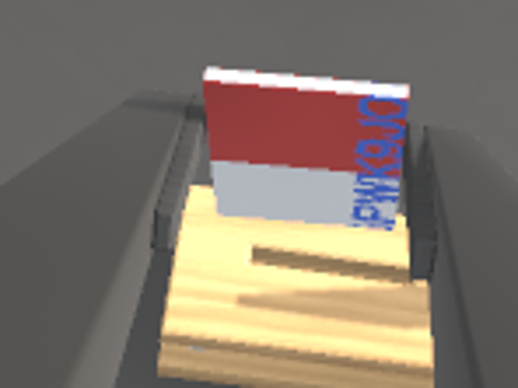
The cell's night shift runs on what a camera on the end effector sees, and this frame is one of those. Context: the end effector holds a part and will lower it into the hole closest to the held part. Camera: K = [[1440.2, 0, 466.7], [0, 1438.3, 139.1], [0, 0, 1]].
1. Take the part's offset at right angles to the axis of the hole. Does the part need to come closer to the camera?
No.
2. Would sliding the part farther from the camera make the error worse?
No
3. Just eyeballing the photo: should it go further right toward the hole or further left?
It should go further right.
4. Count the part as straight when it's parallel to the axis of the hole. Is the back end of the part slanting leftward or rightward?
It slants leftward.
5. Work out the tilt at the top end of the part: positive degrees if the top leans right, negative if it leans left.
-7.1°
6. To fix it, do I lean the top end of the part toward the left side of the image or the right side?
Right side
